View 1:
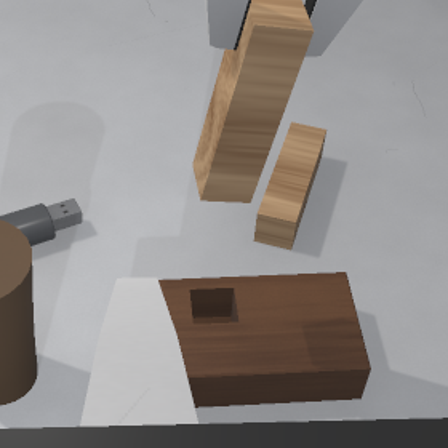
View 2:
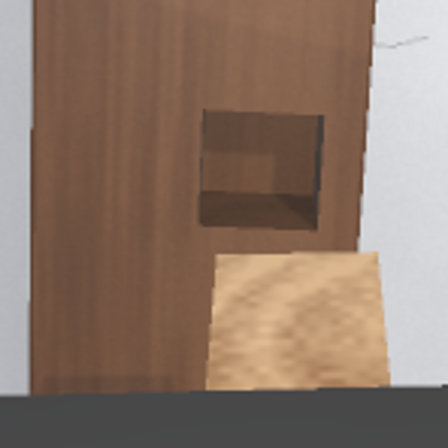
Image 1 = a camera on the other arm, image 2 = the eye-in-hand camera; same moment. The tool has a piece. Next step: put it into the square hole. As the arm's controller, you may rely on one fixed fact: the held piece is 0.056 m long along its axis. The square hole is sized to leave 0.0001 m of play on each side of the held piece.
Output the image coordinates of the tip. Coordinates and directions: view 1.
(221, 183)

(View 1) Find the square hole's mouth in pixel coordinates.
(214, 305)

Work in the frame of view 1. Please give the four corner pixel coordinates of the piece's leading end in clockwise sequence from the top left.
(192, 164), (240, 167), (250, 203), (200, 200)

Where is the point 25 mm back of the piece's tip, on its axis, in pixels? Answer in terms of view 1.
(243, 114)

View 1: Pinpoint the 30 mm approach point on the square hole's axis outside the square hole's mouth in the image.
(218, 242)

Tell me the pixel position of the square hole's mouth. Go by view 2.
(260, 171)

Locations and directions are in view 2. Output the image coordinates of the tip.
(299, 321)

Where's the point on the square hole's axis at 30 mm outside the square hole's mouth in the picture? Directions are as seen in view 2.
(262, 249)

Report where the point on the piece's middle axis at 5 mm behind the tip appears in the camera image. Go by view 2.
(299, 350)

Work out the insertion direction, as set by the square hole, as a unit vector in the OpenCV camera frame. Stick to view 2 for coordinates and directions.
[-0.09, -0.29, 0.95]

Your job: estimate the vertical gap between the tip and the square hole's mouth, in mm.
51.2 mm

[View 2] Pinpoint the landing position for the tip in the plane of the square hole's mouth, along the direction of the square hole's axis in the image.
(286, 171)

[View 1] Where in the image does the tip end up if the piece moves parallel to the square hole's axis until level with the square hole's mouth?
(212, 298)

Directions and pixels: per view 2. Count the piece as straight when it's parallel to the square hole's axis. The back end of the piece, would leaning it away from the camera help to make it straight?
No

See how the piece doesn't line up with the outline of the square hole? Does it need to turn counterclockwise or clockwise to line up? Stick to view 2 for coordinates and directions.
clockwise

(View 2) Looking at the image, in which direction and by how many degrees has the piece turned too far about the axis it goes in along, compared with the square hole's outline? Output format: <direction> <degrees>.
counterclockwise 4

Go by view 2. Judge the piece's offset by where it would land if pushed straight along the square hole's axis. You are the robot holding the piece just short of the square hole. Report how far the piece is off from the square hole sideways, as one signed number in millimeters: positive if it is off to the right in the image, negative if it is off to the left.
+3.2 mm
